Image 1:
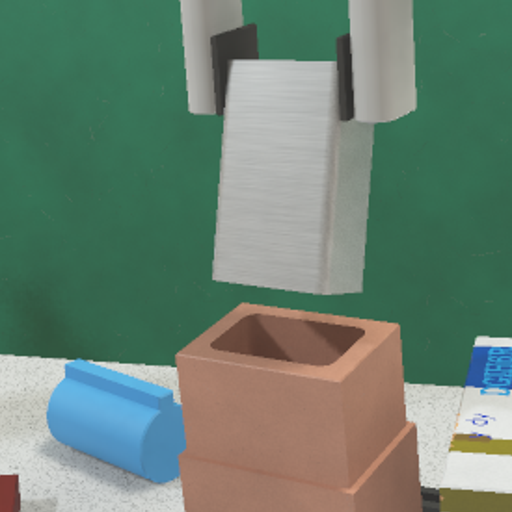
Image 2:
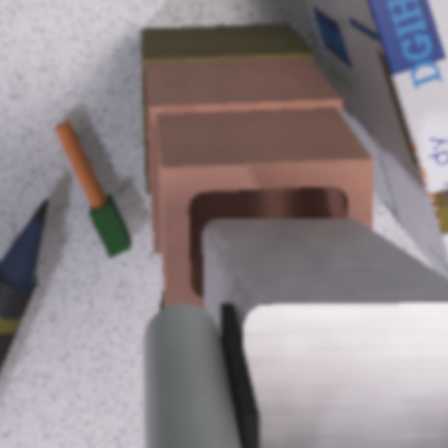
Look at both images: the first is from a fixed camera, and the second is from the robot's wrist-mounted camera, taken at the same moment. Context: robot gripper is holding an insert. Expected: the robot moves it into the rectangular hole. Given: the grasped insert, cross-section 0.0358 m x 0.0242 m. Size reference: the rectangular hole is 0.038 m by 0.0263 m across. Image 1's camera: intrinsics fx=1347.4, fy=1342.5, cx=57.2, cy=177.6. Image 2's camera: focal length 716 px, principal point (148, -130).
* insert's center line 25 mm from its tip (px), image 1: (293, 195)
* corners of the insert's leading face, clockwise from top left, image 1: (207, 279), (252, 277), (365, 291), (324, 295)
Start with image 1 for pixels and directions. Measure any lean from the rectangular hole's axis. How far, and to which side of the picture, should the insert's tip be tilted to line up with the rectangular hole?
10° to the right
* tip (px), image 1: (286, 285)
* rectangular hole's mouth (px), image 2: (269, 242)
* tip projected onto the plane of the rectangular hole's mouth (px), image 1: (291, 337)
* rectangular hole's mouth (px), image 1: (287, 338)
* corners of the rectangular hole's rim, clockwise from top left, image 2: (187, 191), (348, 185), (349, 292), (190, 299)
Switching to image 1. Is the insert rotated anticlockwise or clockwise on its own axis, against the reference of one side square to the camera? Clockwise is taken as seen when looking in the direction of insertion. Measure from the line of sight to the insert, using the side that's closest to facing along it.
clockwise
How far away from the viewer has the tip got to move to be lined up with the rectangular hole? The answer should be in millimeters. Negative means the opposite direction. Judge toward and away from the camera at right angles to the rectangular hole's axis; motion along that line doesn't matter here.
-0.4
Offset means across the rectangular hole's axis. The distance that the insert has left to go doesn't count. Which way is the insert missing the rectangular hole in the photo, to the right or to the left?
It's missing it to the right.
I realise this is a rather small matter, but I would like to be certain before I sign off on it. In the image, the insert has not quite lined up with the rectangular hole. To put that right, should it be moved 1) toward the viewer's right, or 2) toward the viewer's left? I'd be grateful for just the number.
2
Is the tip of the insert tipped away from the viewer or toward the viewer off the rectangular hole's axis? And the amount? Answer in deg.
17 deg toward
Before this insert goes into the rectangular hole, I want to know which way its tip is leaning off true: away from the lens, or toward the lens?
Toward the lens
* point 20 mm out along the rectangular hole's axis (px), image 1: (280, 272)
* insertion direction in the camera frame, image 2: [-0.02, -0.06, 1.00]
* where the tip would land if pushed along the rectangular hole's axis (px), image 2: (272, 238)
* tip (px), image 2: (287, 280)
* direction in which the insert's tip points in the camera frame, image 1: [-0.07, 1.00, 0.02]
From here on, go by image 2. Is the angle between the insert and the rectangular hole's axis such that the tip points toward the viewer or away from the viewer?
away
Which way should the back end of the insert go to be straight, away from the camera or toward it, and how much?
Away from the camera, 19 degrees.
